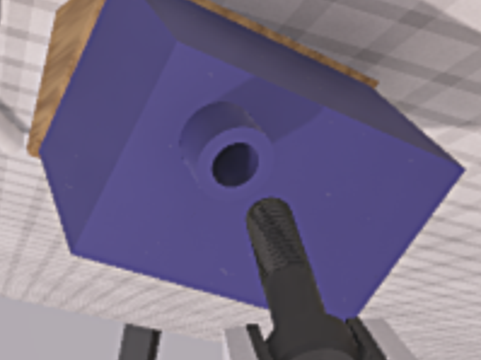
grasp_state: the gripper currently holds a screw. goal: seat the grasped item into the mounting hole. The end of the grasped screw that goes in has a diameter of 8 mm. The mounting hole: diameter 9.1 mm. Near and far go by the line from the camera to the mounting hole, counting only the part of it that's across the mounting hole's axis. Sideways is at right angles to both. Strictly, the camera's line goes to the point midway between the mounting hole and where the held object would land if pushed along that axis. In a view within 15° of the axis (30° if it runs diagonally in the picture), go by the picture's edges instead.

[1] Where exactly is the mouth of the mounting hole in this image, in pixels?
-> [235, 165]
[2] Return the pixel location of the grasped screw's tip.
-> [268, 216]
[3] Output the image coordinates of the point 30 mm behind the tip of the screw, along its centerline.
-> [304, 337]
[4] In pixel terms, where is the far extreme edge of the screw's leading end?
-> [278, 231]
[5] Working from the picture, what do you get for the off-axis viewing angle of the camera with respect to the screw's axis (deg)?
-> 36°
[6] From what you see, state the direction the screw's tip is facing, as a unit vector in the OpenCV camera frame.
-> [-0.06, -0.65, 0.76]
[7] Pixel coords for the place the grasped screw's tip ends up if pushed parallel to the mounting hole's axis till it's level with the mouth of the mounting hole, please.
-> [235, 168]
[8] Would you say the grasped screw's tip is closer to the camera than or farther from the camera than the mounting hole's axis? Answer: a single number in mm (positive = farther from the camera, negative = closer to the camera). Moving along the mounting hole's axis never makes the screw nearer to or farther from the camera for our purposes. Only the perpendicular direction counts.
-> 0.5
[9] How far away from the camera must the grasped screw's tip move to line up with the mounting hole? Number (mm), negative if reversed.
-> -0.5
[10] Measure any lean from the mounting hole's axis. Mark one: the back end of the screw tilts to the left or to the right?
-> left
